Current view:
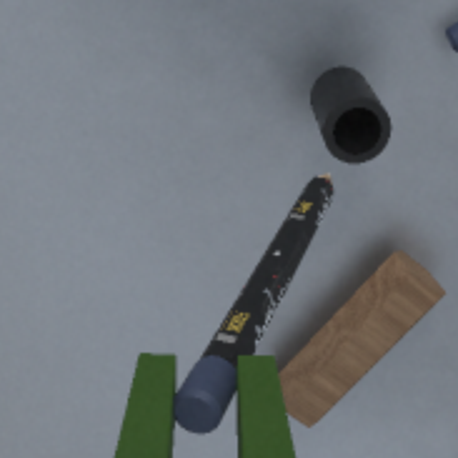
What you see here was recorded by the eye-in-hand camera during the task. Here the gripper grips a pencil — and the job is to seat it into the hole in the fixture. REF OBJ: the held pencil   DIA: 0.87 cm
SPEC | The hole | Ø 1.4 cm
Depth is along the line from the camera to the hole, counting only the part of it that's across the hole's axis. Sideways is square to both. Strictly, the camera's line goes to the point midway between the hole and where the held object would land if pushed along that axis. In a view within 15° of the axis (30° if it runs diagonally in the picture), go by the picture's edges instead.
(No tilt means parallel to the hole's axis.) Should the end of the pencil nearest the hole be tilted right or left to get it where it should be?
left
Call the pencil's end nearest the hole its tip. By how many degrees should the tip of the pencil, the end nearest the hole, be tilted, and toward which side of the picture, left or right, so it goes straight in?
14° to the left
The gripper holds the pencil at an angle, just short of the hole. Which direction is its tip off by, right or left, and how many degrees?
Right, 14 degrees
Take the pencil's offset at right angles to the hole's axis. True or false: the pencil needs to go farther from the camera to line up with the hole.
False
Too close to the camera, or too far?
Too far.
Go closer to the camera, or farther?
Closer.
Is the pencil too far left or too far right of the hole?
left
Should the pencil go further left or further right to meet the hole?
right
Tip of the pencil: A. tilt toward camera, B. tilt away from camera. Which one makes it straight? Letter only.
A
